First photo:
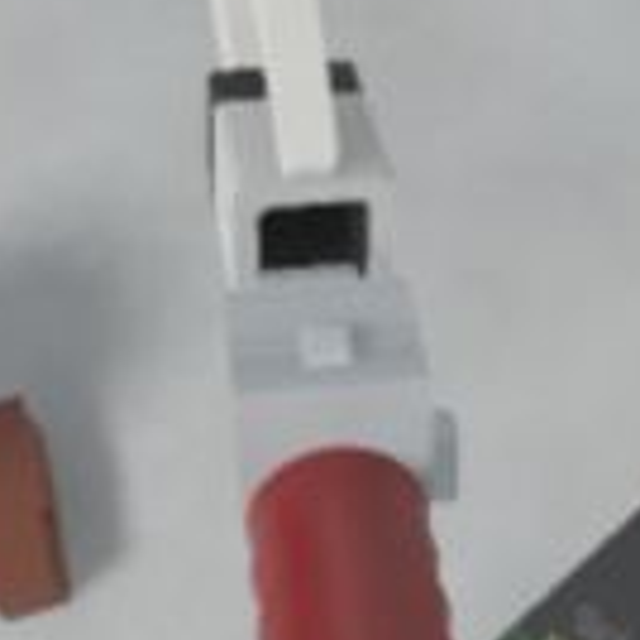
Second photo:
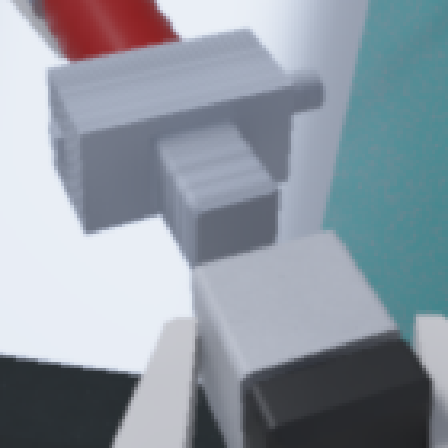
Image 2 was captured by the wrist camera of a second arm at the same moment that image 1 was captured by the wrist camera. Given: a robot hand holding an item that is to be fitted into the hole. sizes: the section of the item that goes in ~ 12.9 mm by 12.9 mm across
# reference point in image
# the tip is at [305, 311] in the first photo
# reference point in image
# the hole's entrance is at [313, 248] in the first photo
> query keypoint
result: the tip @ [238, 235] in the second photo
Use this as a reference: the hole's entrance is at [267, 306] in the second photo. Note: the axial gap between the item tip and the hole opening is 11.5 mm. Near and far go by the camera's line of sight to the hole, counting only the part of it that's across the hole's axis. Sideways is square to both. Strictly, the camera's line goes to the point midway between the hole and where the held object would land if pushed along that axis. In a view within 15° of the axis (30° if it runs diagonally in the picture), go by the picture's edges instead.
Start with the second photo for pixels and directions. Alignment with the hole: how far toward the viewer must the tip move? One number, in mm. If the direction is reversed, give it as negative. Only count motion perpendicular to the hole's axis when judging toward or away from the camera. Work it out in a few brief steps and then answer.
The second photo: tip at [238, 235], hole at [267, 306]
The first photo: tip at [305, 311], hole at [313, 248]
Let g be the gap along the axis, d the offset away from the second photo's camera, and s the offset to the right in the second photo
s ≈ 1.1 mm
In the second photo it looks 10.2 mm out along the axis: 0.73 g - 0.68 d = 10.2
In the first photo it looks 6.9 mm out along the axis: 0.63 g + 0.41 d + 0.66 s = 6.9
Solving: g = 11.5 mm, d = -2.6 mm
Final answer: -2.6
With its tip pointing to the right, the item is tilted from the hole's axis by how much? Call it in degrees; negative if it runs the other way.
2
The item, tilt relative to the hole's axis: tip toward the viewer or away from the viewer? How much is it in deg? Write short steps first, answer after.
Tip at [238, 235]
50 mm back along its center line: [122, 47]
If it were straight, that would be at [143, 61]
The difference has a component of 22.4 px toward the viewer
At about 4.91 px/mm, that's 22.4 / 4.91 = 4.6 mm
Its back end leans asin(4.6 / 50) = 5° that way, so its tip points away from the viewer
Final answer: Away, 5 degrees
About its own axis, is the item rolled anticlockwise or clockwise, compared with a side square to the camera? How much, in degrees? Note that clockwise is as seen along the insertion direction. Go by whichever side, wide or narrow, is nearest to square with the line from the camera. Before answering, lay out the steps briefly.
Across its tip, its midline runs from [196, 247] to [278, 224]
Square to the camera, that would run from [200, 260] to [275, 211]
So it's rolled about 24° anticlockwise
Final answer: Anticlockwise, 24 degrees
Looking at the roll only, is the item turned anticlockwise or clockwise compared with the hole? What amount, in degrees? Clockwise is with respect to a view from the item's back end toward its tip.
Anticlockwise, 3 degrees
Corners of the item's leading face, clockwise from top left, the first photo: [250, 273], [356, 264], [358, 348], [257, 357]
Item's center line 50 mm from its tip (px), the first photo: [354, 629]
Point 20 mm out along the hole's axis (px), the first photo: [342, 356]
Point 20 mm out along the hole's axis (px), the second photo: [218, 215]
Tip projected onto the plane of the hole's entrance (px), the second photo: [267, 289]
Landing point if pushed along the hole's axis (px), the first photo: [290, 251]
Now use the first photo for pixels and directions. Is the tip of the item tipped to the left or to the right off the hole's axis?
Right
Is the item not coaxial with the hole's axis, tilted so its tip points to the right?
Yes
